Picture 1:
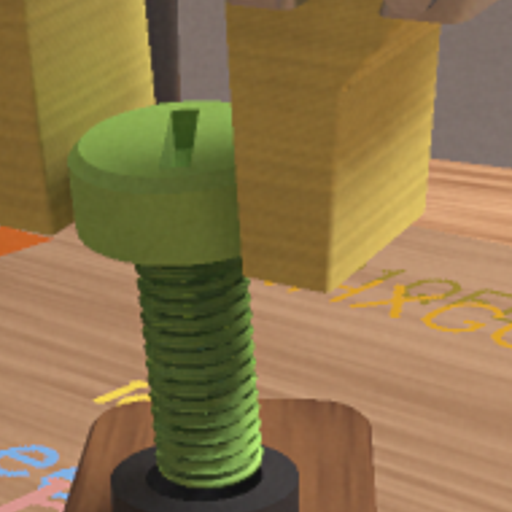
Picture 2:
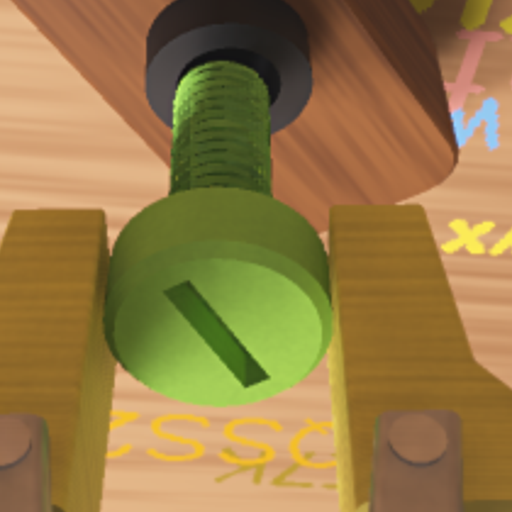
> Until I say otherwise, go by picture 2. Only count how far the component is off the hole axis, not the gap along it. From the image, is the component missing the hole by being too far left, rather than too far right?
Yes
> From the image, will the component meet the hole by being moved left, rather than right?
No
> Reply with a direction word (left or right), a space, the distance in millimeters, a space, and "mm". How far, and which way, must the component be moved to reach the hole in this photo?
right 1 mm
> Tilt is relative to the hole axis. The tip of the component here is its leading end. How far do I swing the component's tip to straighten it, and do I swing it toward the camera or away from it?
8°, toward the camera
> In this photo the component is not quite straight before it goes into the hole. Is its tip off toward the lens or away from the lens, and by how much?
Away from the lens, 8°
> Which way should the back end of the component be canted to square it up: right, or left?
It should be canted right.
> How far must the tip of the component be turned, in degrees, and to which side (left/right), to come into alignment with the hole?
2 degrees, left
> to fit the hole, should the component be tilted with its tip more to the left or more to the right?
left
